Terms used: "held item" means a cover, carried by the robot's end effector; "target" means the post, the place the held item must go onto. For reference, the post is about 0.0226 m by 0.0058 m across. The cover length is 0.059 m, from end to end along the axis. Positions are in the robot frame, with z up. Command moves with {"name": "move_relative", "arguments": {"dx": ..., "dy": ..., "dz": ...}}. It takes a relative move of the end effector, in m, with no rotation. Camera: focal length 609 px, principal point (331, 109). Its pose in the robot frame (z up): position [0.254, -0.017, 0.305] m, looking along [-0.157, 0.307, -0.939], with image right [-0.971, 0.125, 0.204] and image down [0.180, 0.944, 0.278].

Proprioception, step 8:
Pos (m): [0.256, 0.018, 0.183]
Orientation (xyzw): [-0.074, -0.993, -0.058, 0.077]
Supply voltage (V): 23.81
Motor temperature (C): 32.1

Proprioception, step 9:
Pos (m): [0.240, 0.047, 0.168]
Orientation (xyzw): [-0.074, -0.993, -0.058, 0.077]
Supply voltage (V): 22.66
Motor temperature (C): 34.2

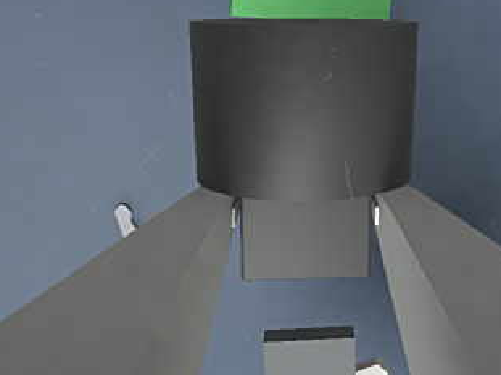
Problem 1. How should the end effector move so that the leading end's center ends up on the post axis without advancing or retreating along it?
{"name": "move_relative", "arguments": {"dx": 0.000, "dy": 0.000, "dz": -0.002}}
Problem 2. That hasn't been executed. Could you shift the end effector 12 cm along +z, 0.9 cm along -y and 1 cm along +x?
{"name": "move_relative", "arguments": {"dx": 0.010, "dy": -0.009, "dz": 0.120}}
